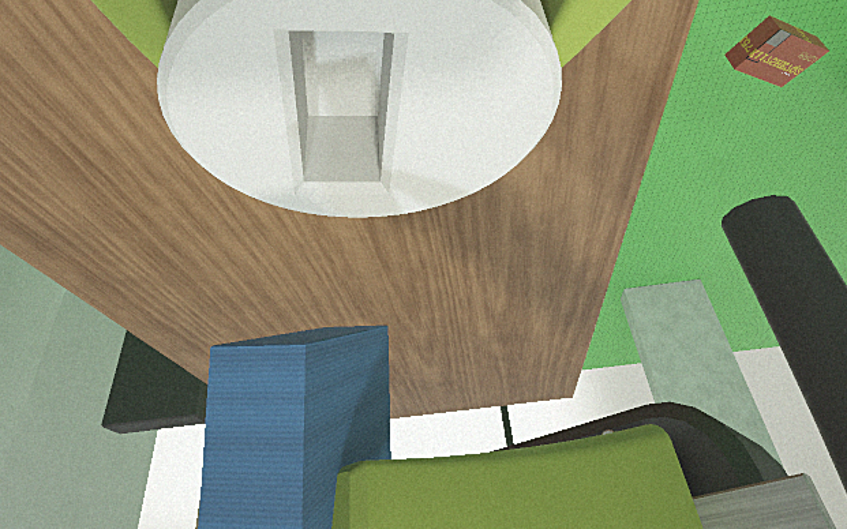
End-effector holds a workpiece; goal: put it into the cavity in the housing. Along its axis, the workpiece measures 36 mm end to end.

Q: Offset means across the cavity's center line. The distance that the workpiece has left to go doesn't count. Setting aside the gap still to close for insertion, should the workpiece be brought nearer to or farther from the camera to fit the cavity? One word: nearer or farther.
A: nearer

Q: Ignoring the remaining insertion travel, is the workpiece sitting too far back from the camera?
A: Yes.

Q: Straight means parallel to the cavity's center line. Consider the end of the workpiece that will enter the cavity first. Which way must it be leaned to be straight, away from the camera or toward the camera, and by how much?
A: Away from the camera, 21°

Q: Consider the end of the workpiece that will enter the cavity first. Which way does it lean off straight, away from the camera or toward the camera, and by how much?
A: Toward the camera, 21°

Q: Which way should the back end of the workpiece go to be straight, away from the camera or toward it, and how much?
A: Toward the camera, 21 degrees.

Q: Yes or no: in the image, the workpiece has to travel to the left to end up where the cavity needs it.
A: No

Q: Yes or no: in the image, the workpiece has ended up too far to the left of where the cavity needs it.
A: Yes
